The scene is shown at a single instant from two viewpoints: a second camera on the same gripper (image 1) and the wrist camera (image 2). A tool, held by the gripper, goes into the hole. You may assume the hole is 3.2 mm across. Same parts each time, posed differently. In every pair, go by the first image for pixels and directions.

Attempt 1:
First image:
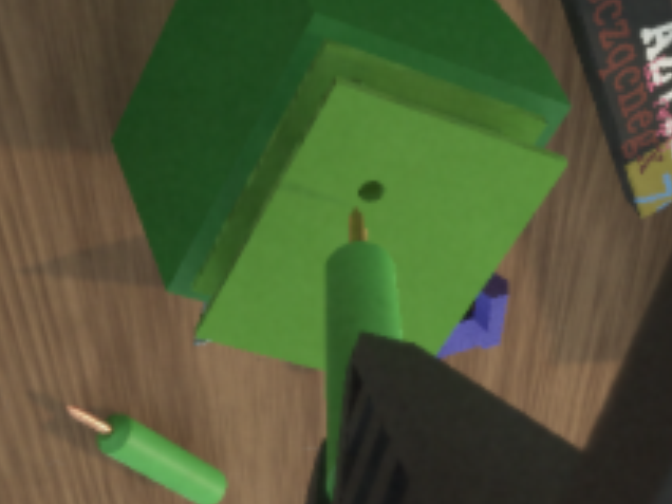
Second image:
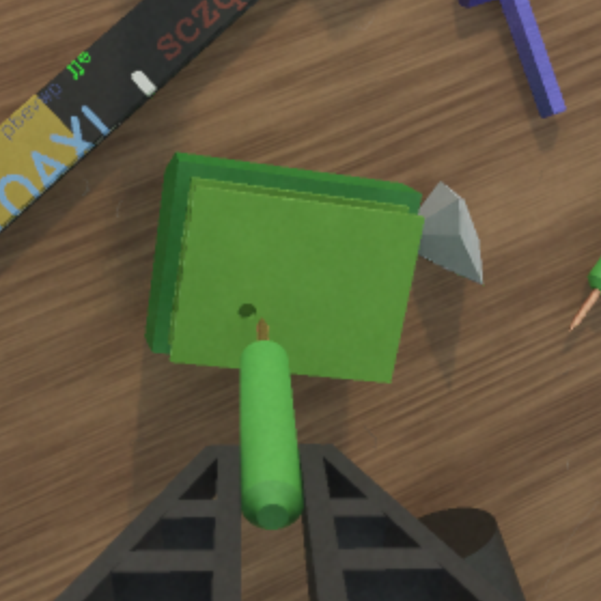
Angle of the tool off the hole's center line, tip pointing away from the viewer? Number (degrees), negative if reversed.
10.6
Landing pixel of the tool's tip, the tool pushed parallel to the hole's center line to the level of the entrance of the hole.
x=355, y=206

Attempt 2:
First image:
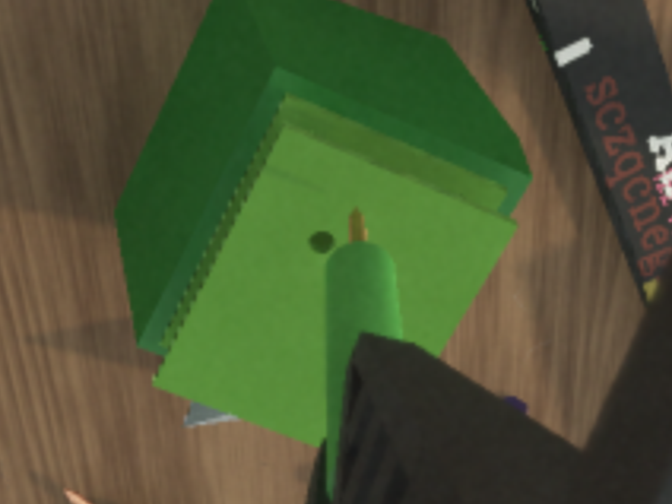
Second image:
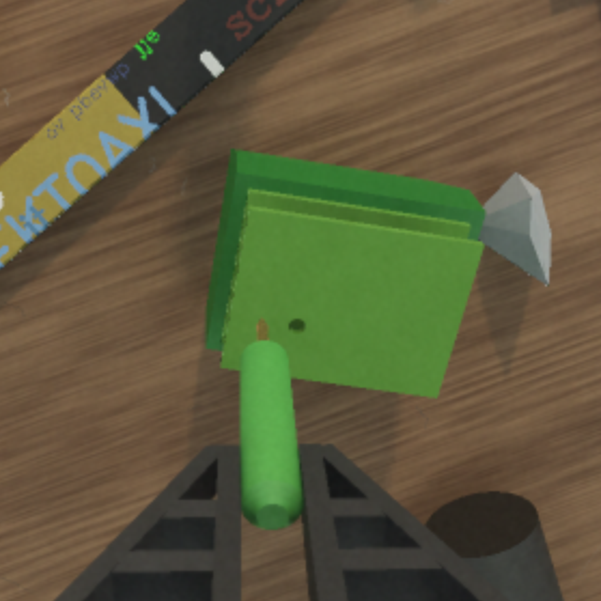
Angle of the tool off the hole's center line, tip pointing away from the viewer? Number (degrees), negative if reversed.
0.0
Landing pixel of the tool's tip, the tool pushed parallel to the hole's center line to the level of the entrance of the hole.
x=355, y=202

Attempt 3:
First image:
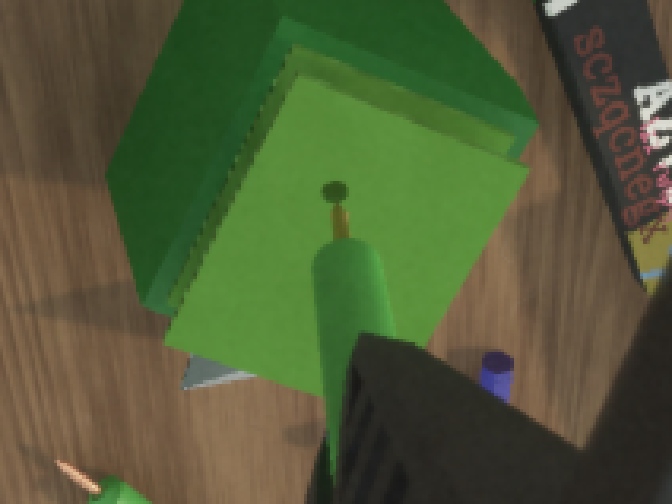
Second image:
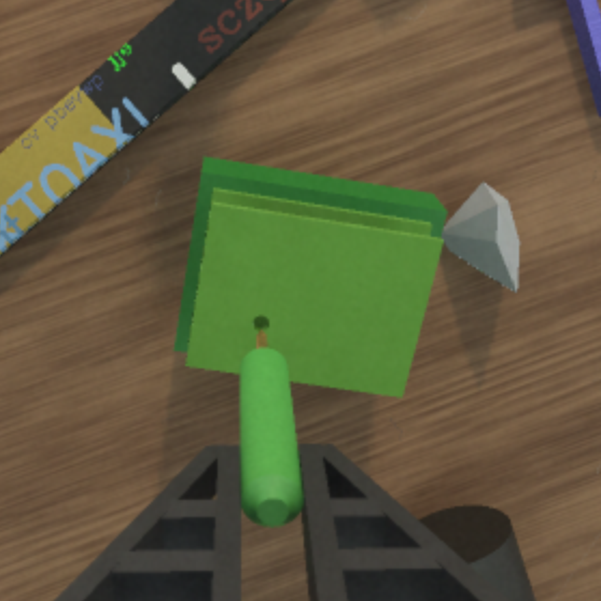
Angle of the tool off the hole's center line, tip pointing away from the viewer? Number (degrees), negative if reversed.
-0.1
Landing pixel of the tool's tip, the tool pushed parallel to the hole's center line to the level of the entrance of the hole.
x=334, y=191

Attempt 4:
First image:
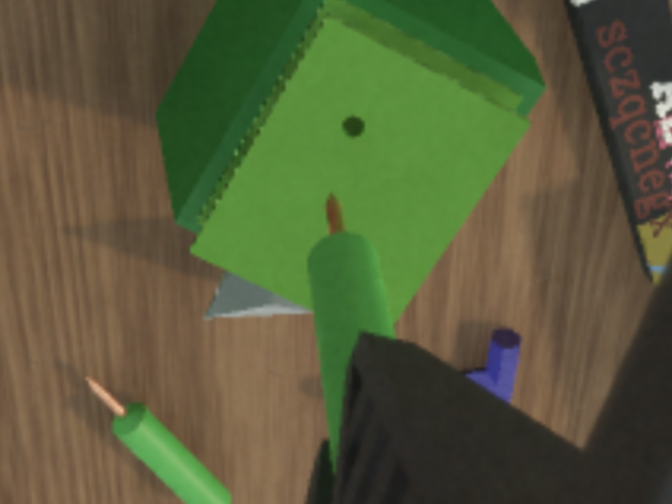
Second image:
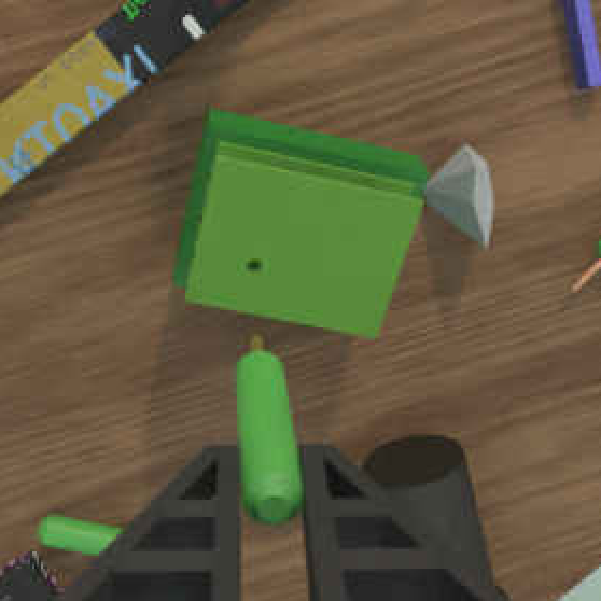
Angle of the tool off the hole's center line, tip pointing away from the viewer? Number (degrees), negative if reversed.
-3.4
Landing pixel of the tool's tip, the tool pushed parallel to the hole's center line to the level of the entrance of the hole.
x=333, y=120

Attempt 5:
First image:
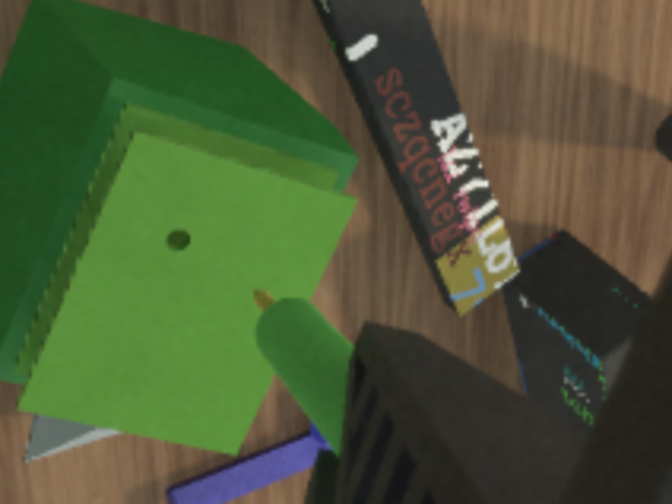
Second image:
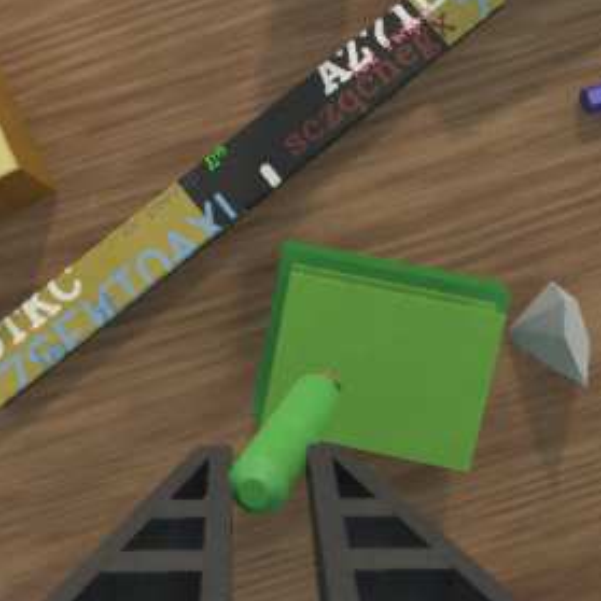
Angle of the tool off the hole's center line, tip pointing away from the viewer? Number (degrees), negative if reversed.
9.8
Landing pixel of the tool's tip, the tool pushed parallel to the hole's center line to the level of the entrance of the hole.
x=235, y=245

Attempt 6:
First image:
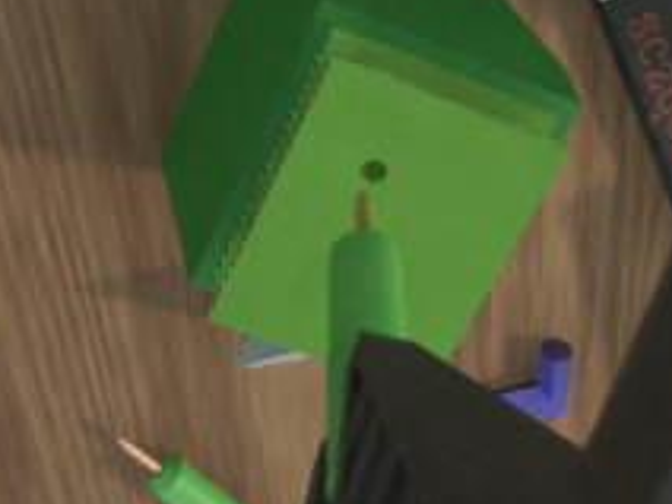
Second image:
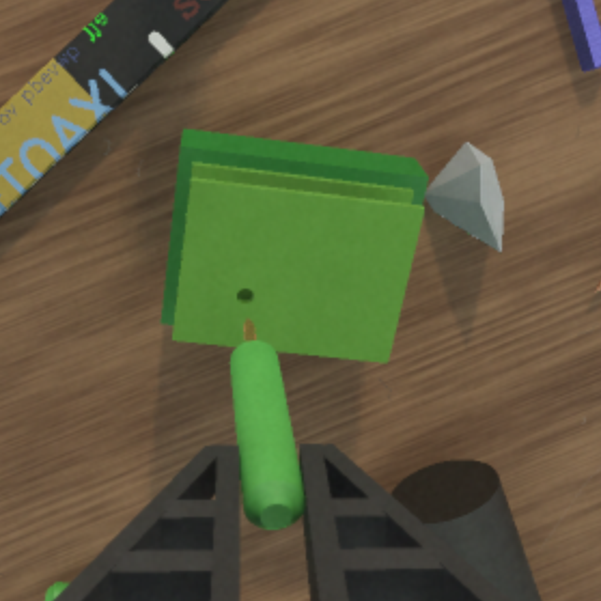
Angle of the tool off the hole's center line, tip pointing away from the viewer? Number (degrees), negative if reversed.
-2.2
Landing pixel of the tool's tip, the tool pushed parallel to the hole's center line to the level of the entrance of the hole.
x=360, y=170
